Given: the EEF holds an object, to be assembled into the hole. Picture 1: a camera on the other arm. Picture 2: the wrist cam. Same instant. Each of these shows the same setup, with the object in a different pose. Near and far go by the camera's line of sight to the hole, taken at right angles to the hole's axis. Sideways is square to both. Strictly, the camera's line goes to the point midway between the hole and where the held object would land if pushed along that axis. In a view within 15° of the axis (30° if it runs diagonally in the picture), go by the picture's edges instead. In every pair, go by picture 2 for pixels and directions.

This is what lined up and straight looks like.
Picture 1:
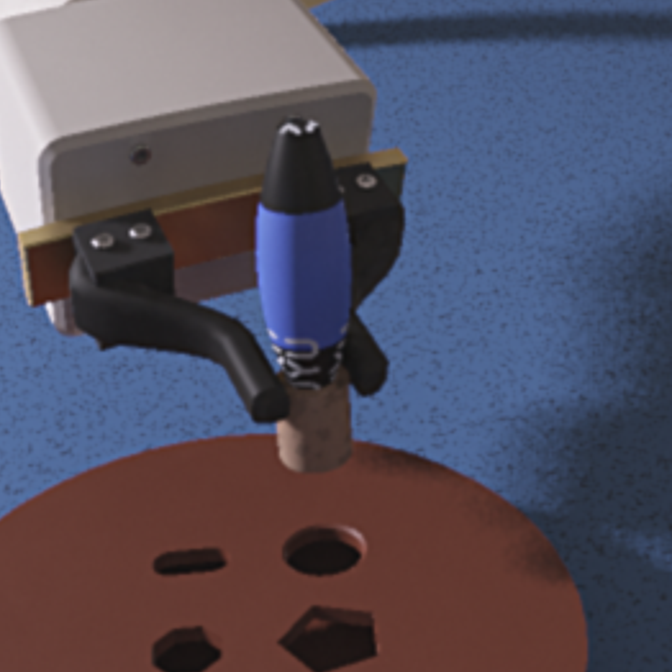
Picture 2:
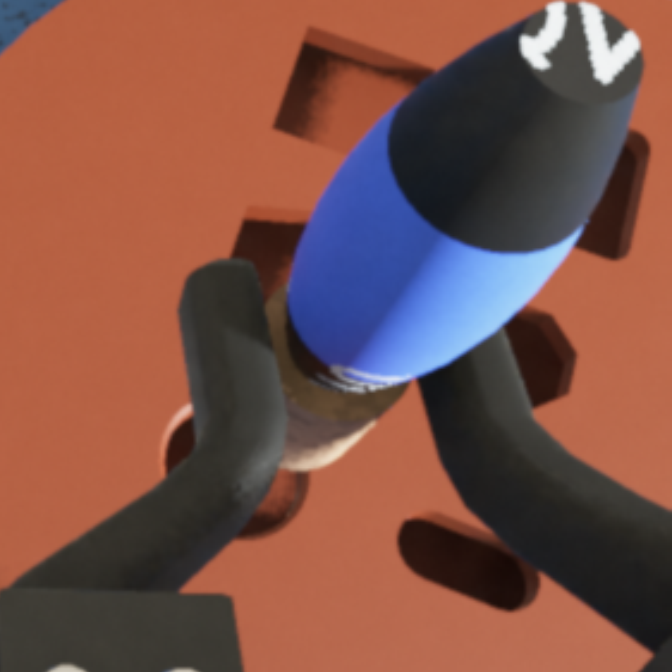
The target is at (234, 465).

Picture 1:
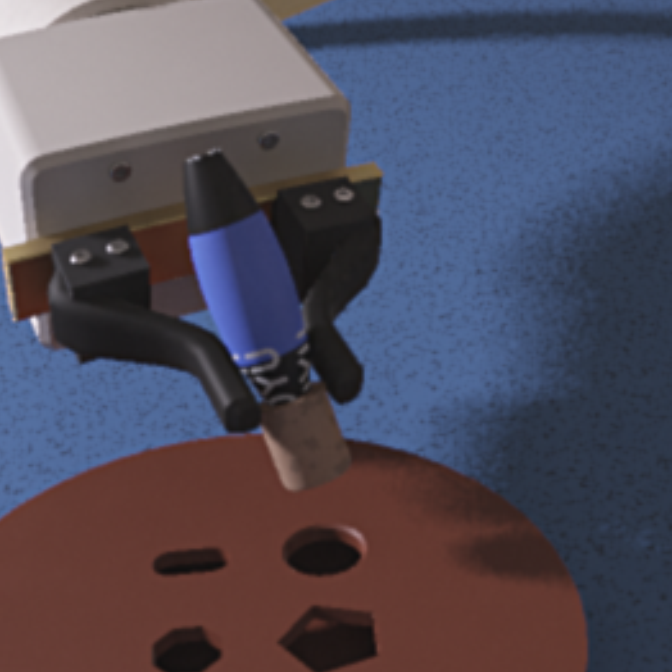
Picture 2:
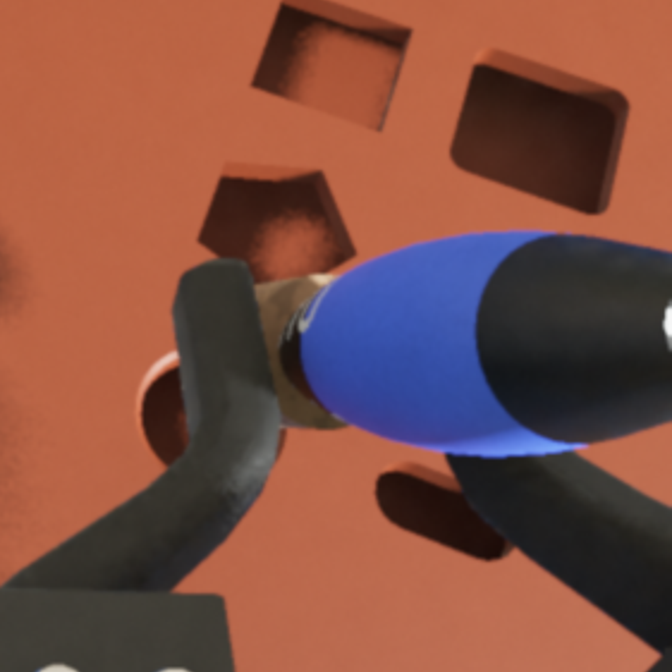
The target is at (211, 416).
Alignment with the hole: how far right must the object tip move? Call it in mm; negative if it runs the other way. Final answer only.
0.0

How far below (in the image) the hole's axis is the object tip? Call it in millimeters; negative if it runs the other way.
-0.3
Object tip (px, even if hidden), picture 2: (249, 355)
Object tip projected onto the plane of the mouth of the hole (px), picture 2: (211, 414)
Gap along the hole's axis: 19.8 mm

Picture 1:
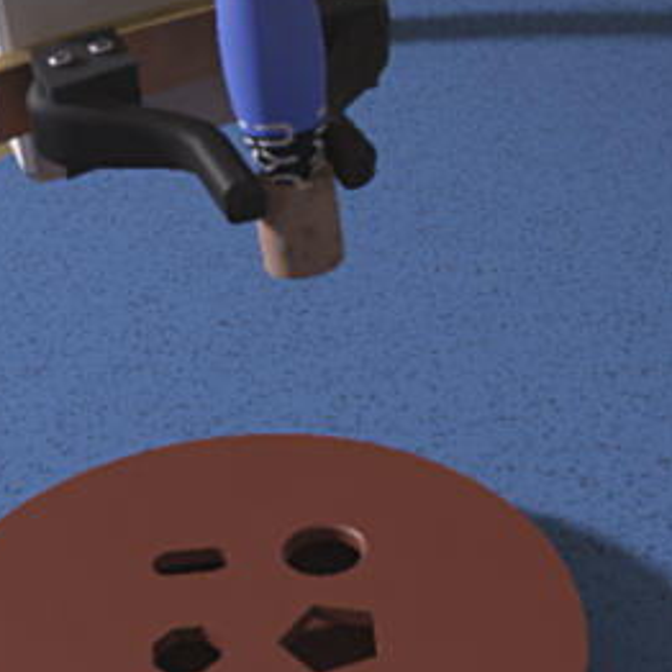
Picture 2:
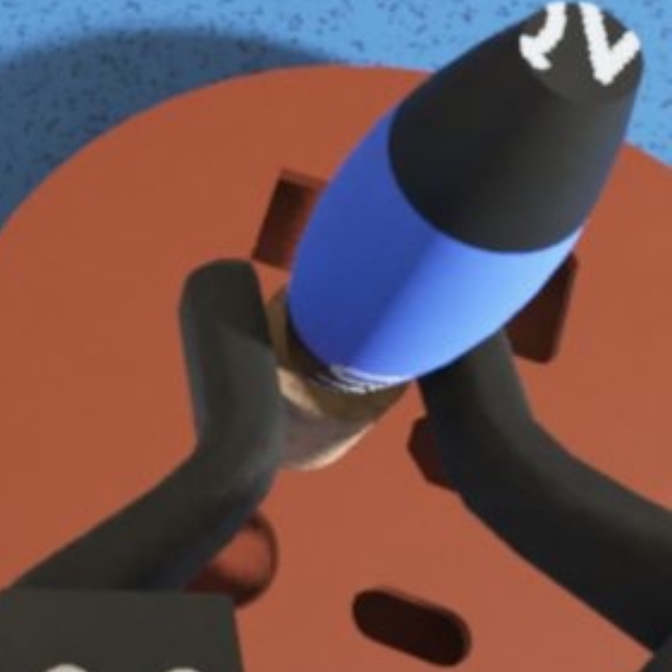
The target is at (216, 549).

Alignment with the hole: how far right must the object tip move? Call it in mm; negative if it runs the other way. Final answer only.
+0.2

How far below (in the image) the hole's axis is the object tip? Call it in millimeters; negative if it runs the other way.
-0.2
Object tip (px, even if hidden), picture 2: (287, 402)
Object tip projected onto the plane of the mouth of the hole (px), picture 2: (214, 548)
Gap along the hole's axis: 67.3 mm

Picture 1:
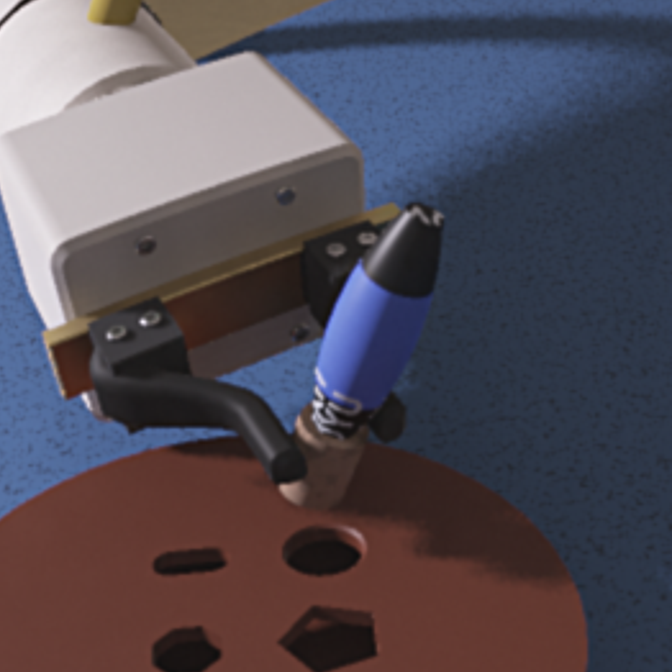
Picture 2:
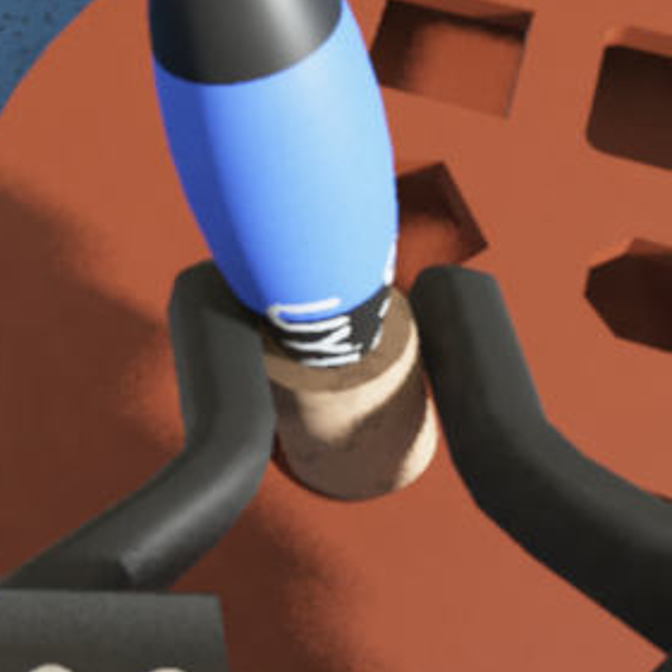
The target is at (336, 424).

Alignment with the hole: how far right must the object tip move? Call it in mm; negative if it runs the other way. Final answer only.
-2.7

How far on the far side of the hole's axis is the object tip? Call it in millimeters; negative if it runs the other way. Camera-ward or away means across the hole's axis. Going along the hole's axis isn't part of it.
-6.3
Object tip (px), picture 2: (358, 439)
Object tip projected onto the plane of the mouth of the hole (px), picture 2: (339, 482)
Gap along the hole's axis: 12.2 mm

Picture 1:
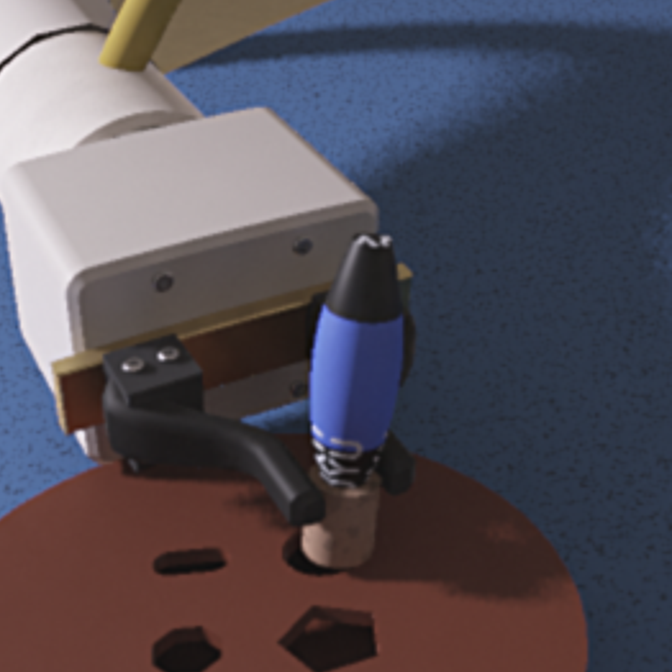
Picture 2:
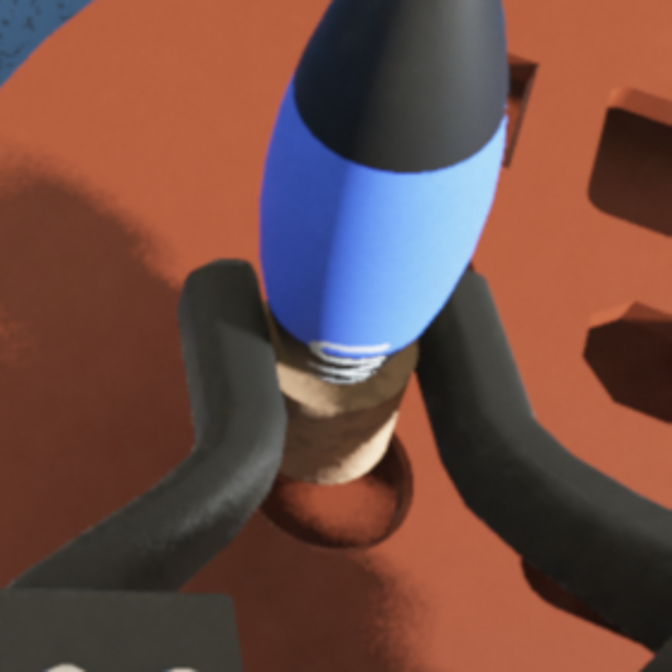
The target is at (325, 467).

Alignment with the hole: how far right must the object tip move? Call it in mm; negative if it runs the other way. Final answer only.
+1.1

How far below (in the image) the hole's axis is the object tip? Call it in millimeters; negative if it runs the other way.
-4.3
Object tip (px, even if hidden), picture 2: (313, 420)
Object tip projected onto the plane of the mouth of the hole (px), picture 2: (307, 430)
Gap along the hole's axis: 2.4 mm

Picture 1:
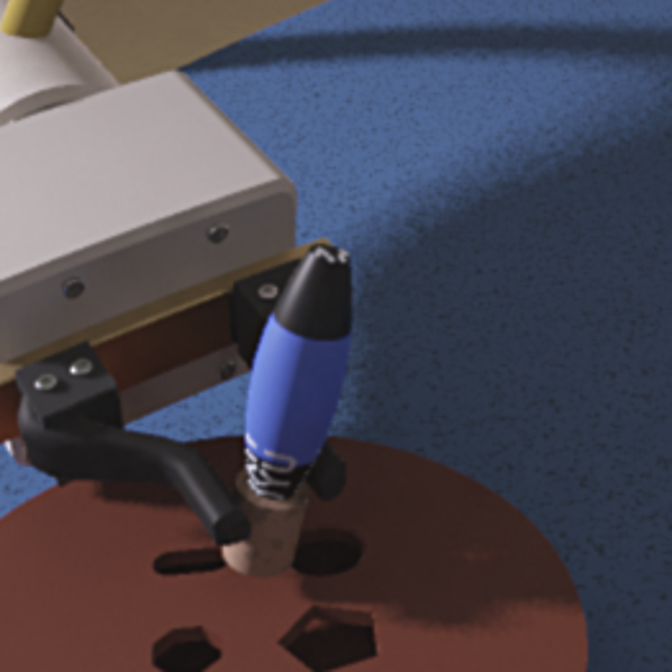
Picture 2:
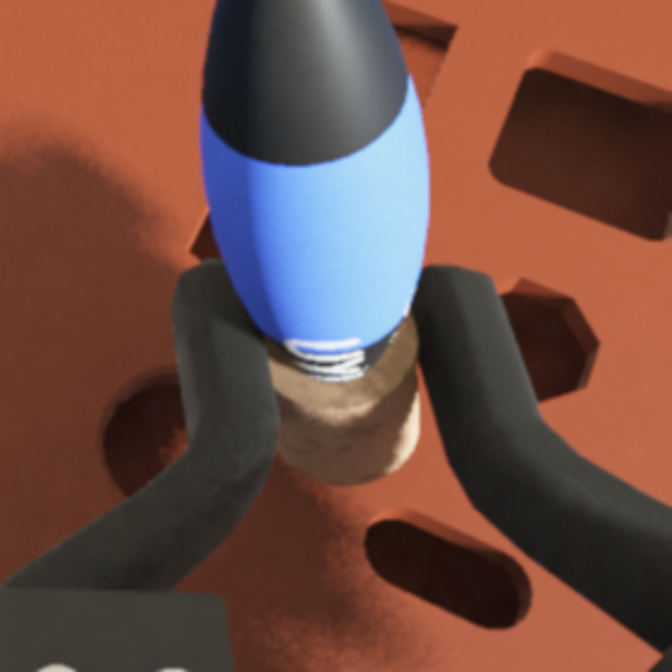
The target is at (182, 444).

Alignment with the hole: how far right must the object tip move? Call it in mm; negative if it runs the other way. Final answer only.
-13.7

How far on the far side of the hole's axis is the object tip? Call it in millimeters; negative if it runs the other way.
+8.0
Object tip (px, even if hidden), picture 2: (342, 422)
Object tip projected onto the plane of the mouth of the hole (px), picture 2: (331, 440)
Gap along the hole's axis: 5.7 mm
